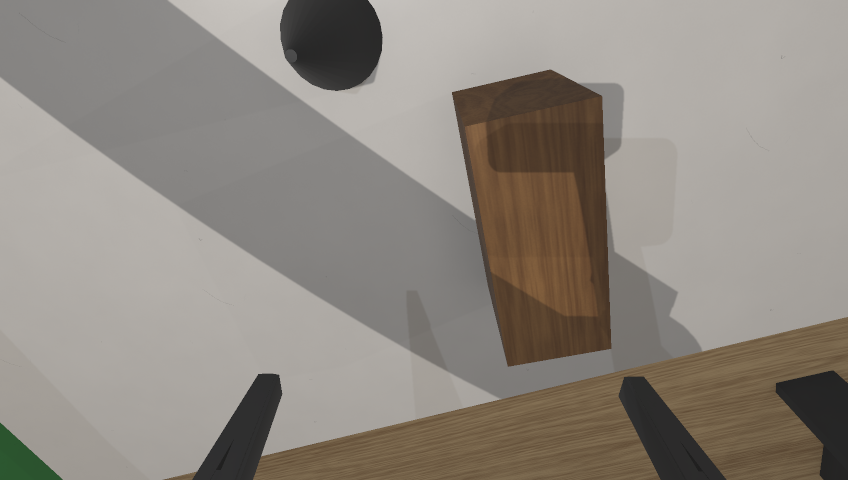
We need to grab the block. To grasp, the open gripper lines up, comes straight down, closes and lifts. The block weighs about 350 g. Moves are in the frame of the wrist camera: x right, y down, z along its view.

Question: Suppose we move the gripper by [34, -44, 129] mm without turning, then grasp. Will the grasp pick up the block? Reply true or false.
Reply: false
